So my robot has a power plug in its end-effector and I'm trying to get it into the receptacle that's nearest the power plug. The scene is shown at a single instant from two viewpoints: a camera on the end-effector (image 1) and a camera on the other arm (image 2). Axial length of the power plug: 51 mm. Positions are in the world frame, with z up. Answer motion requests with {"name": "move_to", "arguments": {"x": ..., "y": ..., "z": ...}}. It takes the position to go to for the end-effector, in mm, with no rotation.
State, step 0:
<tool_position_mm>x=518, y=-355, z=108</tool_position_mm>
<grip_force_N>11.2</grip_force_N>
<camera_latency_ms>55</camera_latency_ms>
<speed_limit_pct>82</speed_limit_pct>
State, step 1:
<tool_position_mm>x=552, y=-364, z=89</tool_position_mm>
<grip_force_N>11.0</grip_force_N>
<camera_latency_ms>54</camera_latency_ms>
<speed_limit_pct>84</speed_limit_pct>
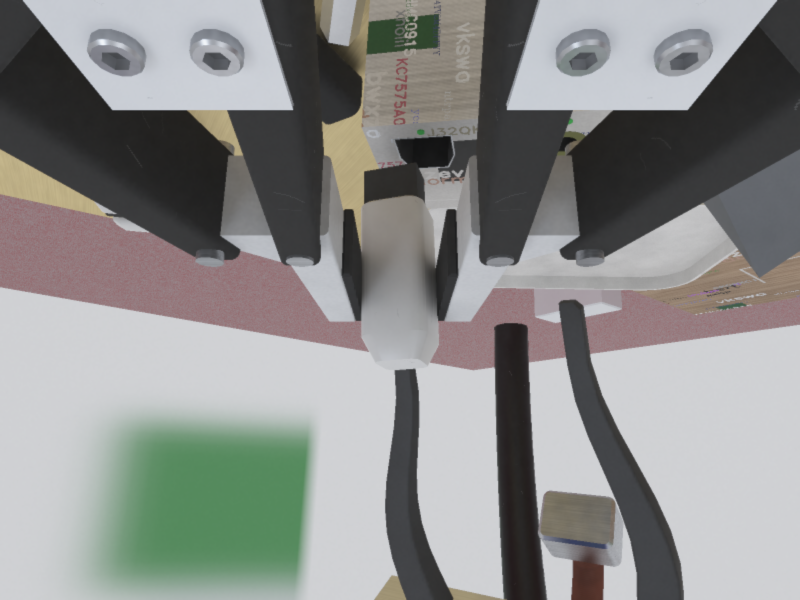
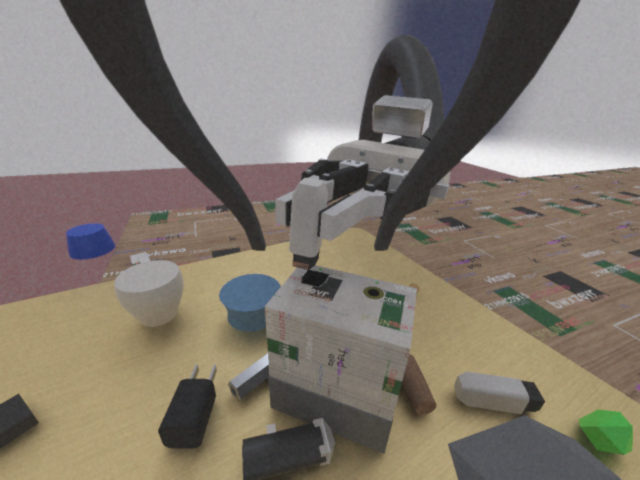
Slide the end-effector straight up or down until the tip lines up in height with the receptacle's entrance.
{"name": "move_to", "arguments": {"x": 552, "y": -364, "z": 80}}
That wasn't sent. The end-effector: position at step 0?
x=518, y=-355, z=108
